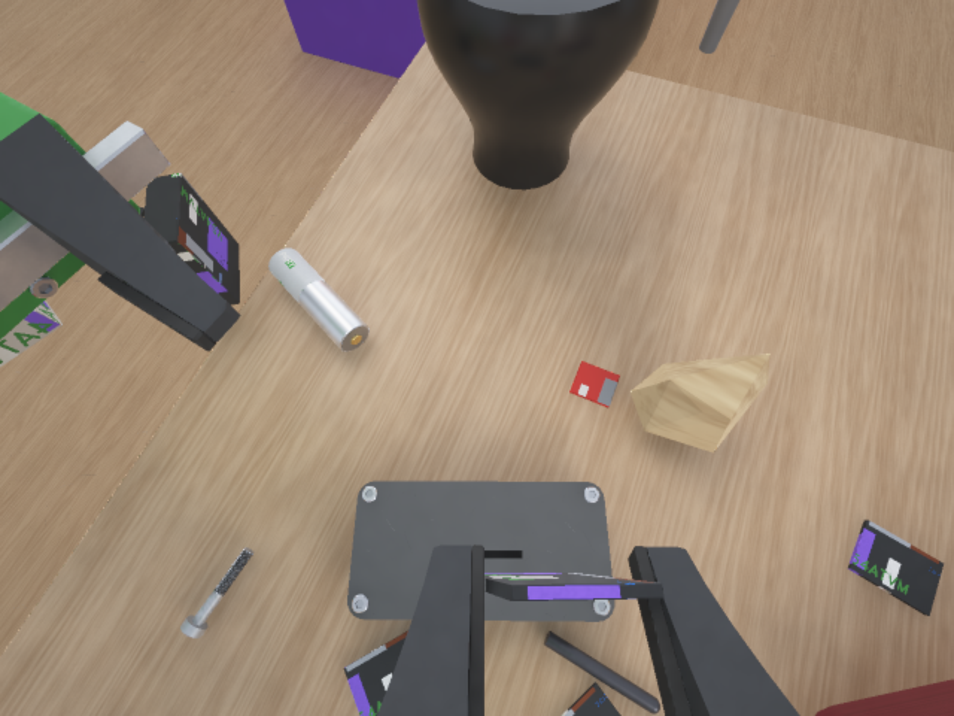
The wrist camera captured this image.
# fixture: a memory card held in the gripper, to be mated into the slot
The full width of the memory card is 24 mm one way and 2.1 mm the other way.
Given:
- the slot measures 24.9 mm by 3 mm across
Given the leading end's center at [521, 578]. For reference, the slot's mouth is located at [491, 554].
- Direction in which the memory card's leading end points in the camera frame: [-0.22, 0.36, 0.91]
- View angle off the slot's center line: 1°
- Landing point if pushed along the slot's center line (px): [503, 563]

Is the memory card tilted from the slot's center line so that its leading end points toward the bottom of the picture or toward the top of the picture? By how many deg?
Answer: 0°
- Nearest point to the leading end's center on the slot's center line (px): [497, 561]

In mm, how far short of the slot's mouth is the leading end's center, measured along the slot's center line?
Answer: Can't tell exactly when looking along the axis: about 73 to 94 mm. A side view would help.

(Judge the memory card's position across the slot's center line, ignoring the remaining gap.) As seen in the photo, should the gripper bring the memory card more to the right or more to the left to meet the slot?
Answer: It should bring it more to the left.

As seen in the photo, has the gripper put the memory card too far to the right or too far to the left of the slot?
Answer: It has put it too far to the right.

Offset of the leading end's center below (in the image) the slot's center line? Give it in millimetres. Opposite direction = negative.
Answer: 3.3

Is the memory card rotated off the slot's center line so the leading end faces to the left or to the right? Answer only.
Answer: Left
